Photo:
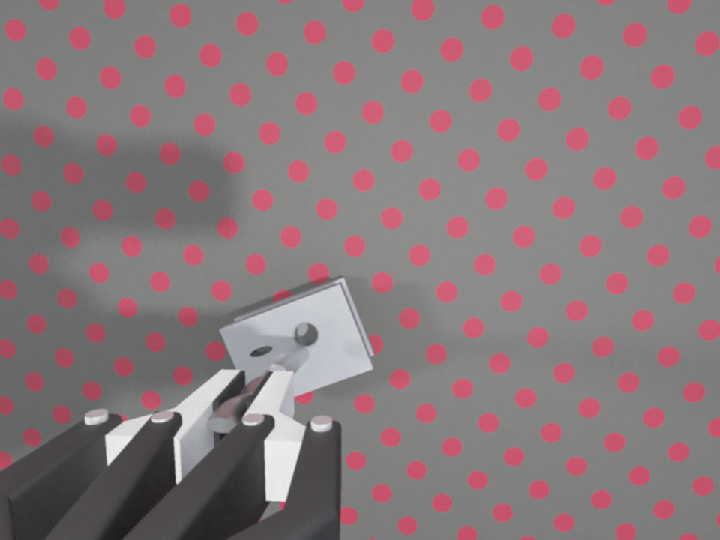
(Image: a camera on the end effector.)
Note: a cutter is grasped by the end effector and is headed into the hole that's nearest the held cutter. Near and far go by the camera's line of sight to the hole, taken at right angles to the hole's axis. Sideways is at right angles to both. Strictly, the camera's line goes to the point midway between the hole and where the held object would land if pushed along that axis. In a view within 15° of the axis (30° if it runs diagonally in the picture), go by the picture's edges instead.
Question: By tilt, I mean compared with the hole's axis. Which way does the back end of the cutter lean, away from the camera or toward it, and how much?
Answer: Toward the camera, 3 degrees.
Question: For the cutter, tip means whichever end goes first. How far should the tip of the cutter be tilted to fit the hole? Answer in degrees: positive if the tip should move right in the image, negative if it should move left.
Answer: -6°
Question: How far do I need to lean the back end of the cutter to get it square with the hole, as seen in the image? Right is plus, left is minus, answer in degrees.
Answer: 6°
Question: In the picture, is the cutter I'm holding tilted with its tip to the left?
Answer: No
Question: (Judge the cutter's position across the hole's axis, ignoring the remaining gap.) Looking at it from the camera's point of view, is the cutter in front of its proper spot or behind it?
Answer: behind
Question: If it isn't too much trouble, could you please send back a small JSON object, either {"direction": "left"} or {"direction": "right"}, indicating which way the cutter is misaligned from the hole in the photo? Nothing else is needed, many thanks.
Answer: {"direction": "right"}
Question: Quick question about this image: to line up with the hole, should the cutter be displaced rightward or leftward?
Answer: It should be displaced leftward.
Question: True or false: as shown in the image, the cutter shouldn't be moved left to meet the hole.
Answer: False
